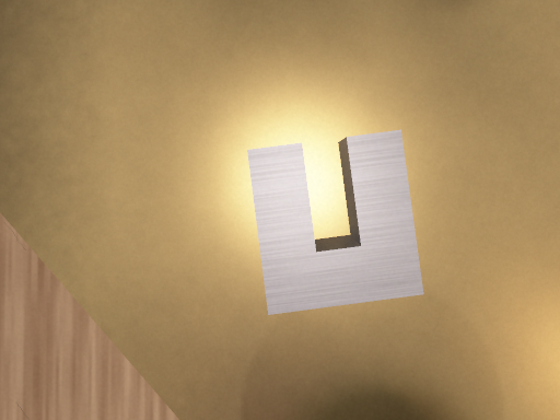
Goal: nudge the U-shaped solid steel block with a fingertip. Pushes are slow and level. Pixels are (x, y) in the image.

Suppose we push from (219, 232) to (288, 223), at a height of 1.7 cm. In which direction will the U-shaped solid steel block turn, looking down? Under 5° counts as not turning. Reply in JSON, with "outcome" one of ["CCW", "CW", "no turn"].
{"outcome": "no turn"}
